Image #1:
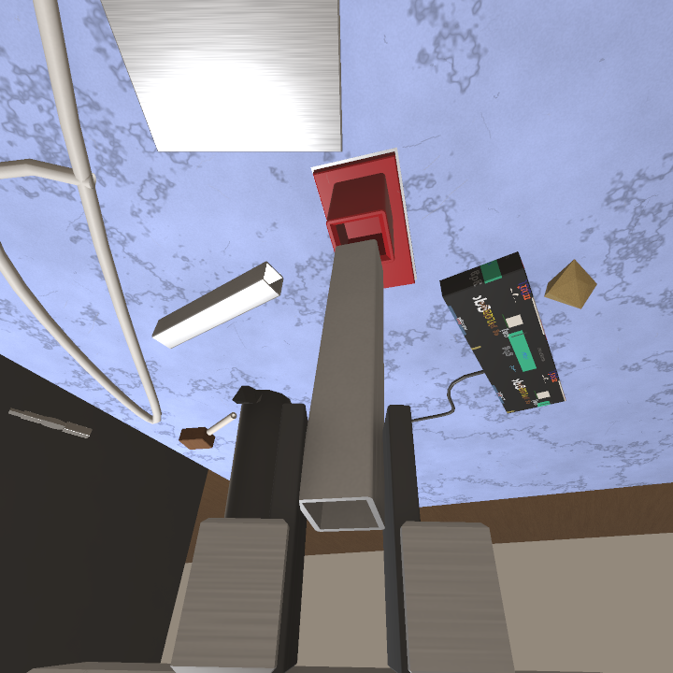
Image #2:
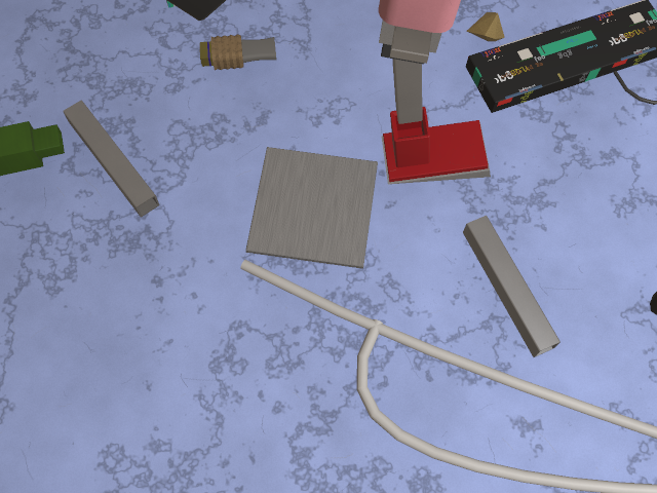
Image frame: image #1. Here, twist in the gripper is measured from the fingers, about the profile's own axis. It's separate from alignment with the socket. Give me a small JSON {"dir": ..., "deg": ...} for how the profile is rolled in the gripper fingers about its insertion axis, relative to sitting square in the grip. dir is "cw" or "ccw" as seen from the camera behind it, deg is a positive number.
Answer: {"dir": "ccw", "deg": 14}

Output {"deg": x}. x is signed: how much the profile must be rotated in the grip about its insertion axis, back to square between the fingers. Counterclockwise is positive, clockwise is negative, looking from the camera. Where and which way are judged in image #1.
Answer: {"deg": -14}
